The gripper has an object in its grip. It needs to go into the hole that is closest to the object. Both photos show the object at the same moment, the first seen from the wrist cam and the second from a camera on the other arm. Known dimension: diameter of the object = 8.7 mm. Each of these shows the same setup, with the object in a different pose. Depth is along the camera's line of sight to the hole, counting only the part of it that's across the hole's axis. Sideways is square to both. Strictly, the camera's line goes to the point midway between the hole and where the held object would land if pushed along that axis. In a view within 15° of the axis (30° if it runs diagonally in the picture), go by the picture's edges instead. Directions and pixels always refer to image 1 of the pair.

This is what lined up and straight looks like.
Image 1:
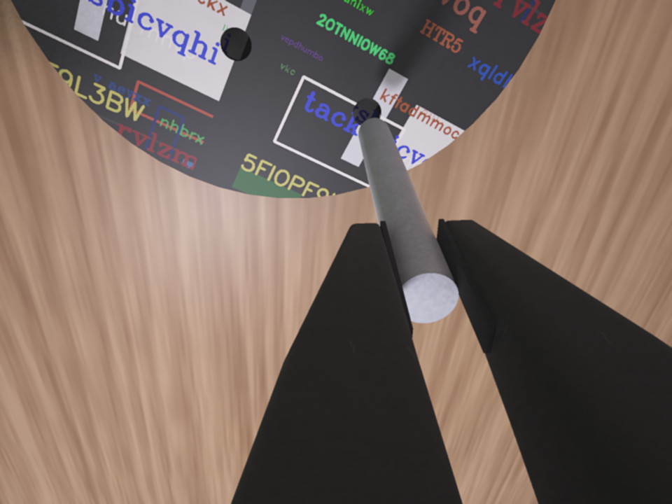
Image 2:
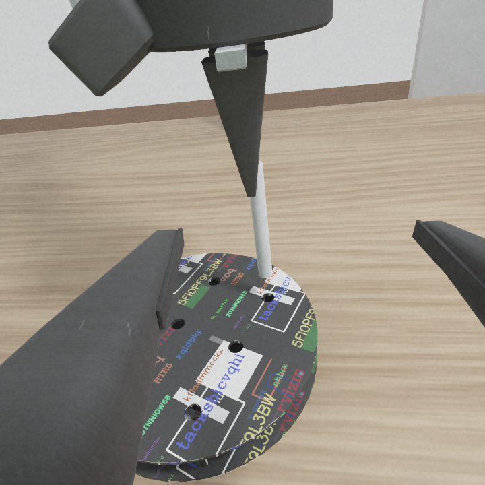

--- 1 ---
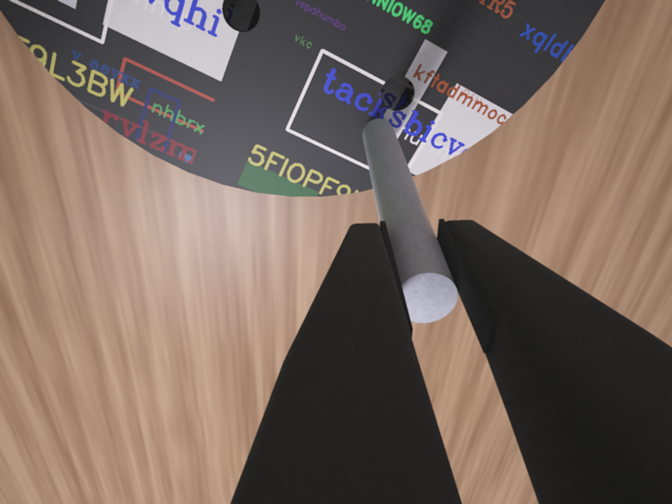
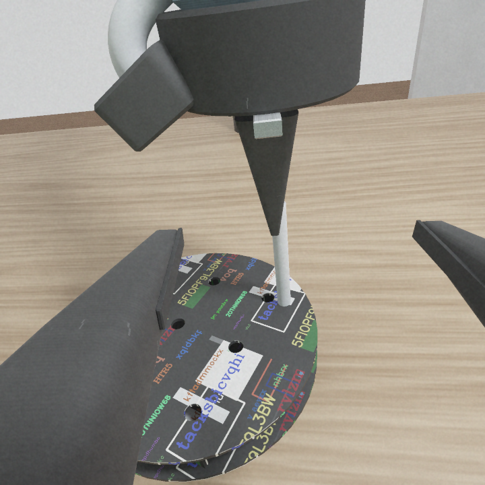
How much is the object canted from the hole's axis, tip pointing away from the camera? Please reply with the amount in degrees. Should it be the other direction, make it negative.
0
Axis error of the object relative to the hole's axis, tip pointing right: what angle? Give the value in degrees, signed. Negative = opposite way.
1
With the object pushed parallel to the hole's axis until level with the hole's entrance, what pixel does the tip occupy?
(378, 134)

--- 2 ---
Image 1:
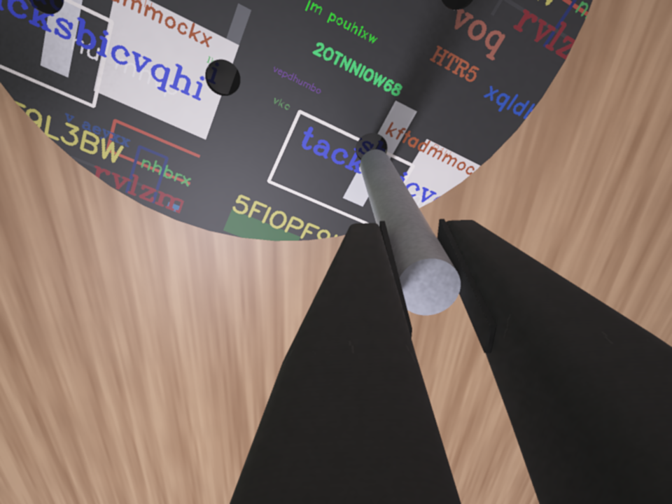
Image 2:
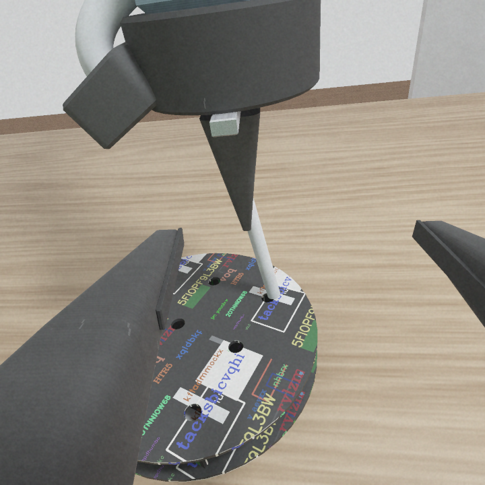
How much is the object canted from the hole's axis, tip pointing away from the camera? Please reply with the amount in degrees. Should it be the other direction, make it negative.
8
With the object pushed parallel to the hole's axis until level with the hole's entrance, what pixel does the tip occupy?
(374, 162)

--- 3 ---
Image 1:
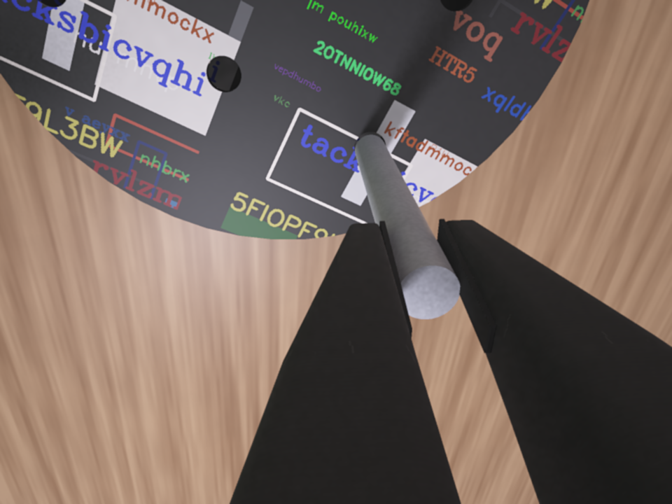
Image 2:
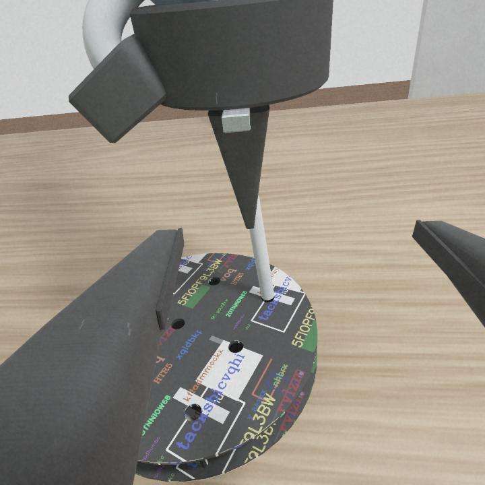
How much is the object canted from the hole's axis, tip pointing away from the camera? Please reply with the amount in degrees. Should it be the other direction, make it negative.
2
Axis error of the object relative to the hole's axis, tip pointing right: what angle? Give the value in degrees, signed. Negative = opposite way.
-1
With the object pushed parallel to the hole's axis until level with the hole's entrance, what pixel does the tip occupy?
(369, 147)

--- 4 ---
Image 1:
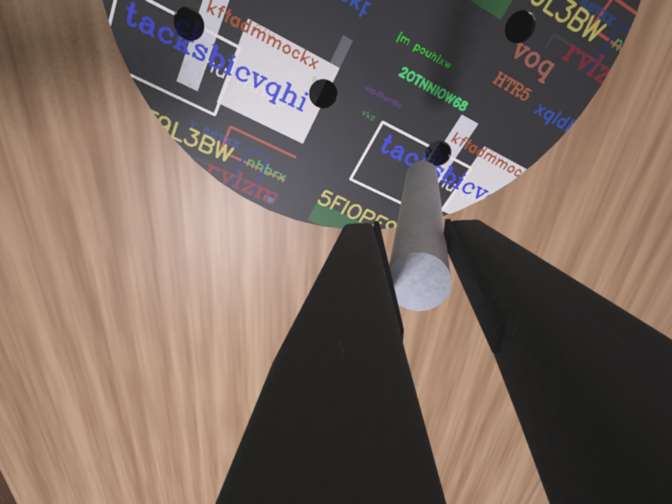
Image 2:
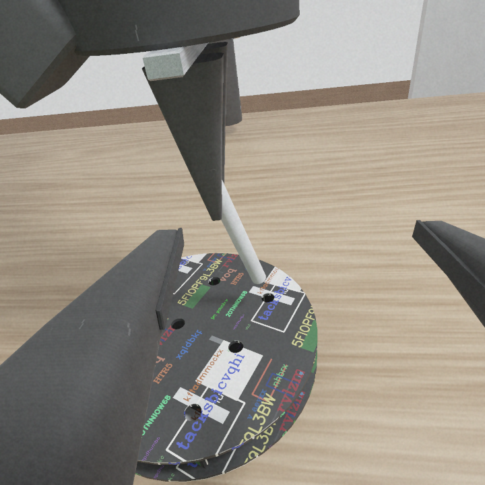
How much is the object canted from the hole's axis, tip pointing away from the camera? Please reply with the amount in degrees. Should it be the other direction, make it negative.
16
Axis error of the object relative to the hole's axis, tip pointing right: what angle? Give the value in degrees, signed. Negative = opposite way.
4
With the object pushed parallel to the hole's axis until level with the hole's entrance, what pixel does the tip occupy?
(406, 143)
